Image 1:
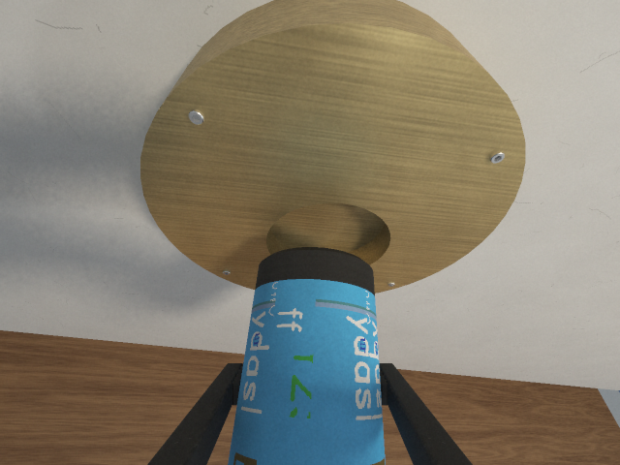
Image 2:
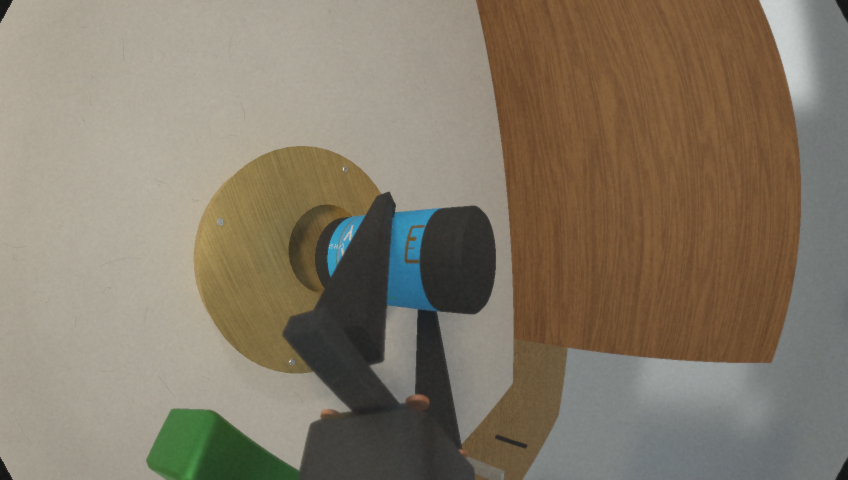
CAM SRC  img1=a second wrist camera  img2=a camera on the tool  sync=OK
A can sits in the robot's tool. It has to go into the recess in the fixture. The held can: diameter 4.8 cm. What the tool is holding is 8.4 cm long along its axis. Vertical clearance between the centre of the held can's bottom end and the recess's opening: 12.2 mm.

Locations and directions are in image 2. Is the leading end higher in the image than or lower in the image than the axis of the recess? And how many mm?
lower, 4 mm

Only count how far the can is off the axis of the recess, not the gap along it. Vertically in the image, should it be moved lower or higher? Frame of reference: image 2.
Higher

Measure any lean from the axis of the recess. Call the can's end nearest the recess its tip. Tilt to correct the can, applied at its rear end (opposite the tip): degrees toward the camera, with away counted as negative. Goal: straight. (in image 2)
9°

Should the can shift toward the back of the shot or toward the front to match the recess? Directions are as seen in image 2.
Toward the front

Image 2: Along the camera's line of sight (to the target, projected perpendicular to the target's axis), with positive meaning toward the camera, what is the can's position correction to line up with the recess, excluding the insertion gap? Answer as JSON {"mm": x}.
{"mm": 4}

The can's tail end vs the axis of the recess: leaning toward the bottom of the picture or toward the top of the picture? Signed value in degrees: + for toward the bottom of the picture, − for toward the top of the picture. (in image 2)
-3

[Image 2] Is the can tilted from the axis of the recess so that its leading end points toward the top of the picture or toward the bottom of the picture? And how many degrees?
down, 3°
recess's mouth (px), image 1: x=327, y=245
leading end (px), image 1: x=315, y=269
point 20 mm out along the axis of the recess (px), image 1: x=329, y=285
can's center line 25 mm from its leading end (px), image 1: x=312, y=330
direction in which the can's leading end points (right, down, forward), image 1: [0.05, -0.88, 0.48]
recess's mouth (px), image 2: x=329, y=249
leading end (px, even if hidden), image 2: x=344, y=258
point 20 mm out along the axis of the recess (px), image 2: x=347, y=250
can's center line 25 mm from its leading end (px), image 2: x=376, y=258
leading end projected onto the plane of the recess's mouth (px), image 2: x=333, y=256
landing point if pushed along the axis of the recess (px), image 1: x=315, y=245
